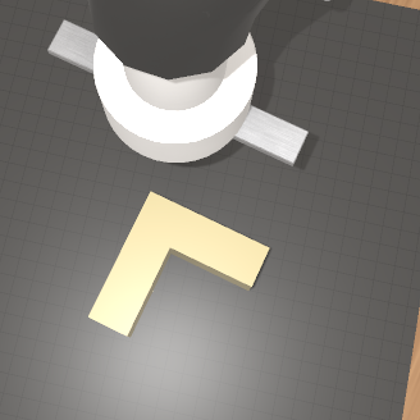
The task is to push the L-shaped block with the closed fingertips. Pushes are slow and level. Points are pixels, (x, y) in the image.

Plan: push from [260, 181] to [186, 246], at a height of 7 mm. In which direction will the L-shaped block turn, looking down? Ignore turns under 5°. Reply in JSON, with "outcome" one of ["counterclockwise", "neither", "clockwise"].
{"outcome": "neither"}
